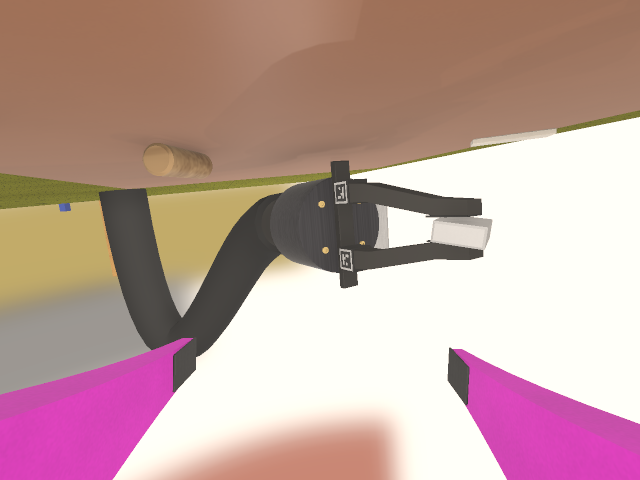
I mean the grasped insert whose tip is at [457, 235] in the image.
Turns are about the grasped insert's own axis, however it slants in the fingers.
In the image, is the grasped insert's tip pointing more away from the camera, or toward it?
Toward

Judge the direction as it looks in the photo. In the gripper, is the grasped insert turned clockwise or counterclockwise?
Clockwise

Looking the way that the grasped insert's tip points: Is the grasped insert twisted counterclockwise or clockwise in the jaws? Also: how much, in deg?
10° counterclockwise
